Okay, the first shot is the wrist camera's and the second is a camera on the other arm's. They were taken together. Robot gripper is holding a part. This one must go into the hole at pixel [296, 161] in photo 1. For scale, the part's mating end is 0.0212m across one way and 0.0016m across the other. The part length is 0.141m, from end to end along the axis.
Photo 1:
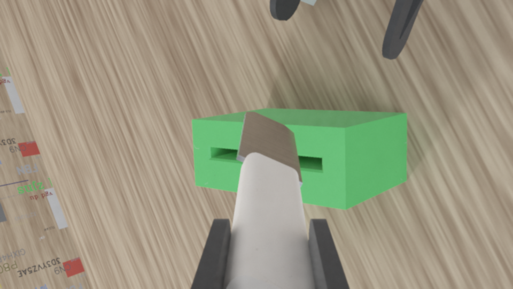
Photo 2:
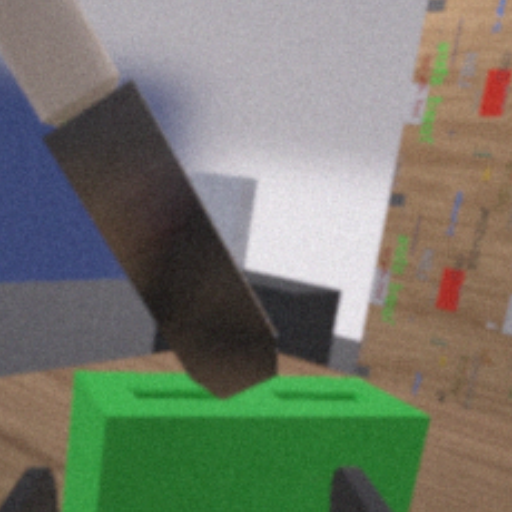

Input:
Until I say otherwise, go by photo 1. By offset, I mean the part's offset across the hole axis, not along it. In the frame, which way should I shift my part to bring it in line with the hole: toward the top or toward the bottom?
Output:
bottom

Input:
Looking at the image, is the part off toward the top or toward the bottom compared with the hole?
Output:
It's off toward the top of the image.

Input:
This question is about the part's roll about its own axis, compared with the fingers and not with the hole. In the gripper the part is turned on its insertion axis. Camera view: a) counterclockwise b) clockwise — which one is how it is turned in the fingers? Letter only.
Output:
b

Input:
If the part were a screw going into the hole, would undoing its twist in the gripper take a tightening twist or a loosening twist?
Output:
It would take a loosening twist of 25 degrees.

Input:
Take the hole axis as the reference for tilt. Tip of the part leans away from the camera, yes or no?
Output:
Yes

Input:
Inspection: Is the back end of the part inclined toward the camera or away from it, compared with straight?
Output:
The back end is inclined 35° toward the camera.

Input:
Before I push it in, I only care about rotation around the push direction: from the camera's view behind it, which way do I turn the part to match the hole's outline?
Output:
Counterclockwise

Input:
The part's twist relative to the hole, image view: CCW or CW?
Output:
CW

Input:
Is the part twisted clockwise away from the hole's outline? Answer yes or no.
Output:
Yes

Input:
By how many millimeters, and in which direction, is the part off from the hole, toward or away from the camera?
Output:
3 mm away from the camera

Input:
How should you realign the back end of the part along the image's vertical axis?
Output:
Tilt it up
